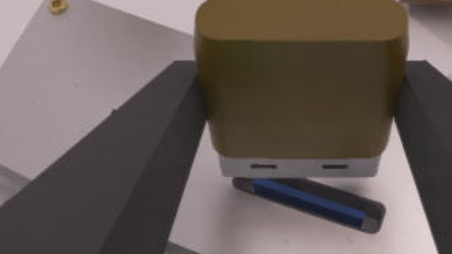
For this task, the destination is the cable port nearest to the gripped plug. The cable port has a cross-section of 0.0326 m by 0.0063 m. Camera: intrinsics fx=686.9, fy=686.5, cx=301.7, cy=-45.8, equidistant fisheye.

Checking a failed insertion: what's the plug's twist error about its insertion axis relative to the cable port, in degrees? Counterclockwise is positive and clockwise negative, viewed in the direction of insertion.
20°
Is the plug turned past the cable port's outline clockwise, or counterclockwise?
counterclockwise
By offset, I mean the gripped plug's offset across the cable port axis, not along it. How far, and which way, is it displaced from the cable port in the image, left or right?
1.8 mm left
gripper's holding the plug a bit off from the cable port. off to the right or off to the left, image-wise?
to the left
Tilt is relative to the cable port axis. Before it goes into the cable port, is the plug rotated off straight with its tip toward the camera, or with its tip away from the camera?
It's rotated with its tip toward the camera.
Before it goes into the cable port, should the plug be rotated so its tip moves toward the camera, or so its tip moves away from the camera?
It should be rotated so its tip moves away from the camera.
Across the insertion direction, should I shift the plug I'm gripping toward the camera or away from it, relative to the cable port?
I should shift it toward the camera.
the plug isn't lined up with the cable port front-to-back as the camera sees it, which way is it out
back, away from the camera
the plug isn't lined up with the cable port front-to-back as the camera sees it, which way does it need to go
forward, toward the camera
